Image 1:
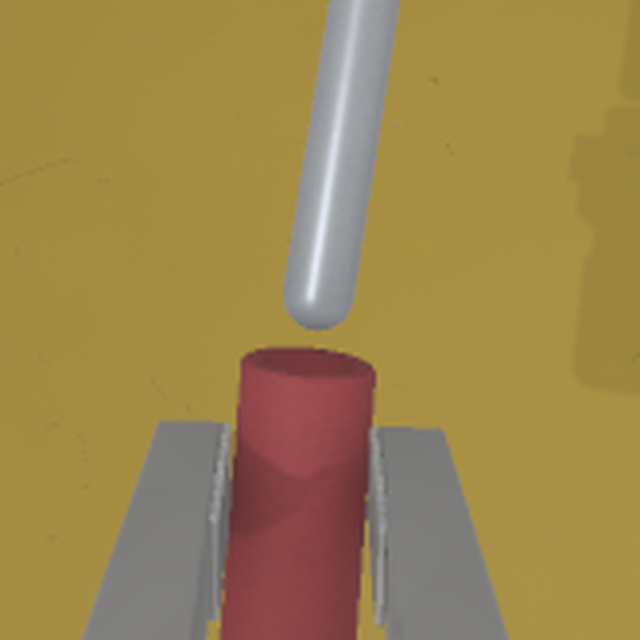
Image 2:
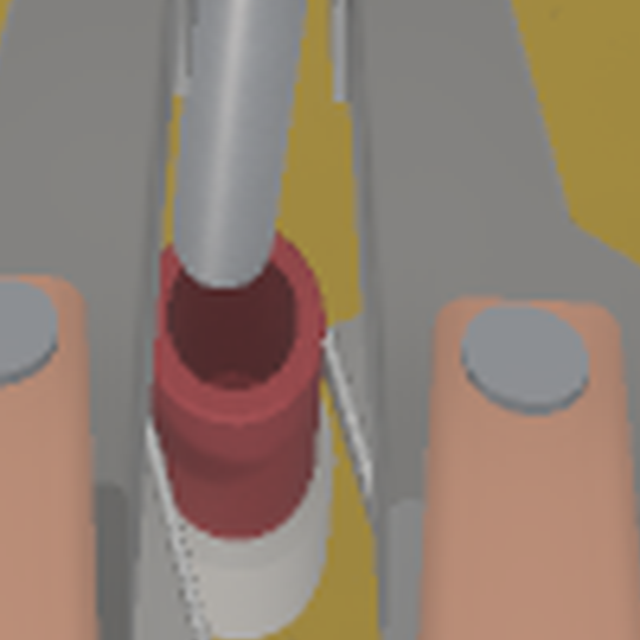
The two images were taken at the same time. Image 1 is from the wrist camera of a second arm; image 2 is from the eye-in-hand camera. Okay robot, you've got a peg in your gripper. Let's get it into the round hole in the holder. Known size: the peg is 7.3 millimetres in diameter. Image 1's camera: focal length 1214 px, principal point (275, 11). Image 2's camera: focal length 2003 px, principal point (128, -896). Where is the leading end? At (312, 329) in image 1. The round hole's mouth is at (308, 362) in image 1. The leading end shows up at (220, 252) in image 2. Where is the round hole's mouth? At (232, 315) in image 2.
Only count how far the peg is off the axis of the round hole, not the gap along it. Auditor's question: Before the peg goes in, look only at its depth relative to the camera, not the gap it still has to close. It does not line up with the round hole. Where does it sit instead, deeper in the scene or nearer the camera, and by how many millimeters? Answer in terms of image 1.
Deeper in the scene, 3 mm
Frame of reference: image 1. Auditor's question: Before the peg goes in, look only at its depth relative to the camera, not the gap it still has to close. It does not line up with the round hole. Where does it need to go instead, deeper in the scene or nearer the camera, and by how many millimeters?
Nearer the camera, 3 mm
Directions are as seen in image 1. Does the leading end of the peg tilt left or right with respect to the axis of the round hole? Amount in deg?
left, 5°
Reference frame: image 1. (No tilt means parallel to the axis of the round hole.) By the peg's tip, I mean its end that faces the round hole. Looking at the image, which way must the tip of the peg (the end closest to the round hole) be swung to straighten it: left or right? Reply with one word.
right
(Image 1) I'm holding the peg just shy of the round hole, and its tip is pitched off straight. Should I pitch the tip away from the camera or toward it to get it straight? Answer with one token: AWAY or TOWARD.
AWAY
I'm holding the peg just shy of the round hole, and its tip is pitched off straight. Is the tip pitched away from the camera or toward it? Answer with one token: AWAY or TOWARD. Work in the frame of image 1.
TOWARD
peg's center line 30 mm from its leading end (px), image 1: (358, 39)
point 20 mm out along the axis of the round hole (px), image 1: (324, 159)
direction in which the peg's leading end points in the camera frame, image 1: [-0.16, 0.98, -0.10]
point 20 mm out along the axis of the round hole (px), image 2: (230, 206)
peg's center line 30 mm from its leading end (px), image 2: (244, 34)
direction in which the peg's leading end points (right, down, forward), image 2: [-0.02, 0.80, 0.59]
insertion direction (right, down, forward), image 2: [0.04, 0.75, 0.66]
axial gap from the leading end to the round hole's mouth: 3 mm
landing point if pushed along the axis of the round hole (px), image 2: (220, 266)
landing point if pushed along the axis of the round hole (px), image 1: (310, 354)
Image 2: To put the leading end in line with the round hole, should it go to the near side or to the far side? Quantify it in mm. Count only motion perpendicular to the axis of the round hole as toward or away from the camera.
near side, 3 mm
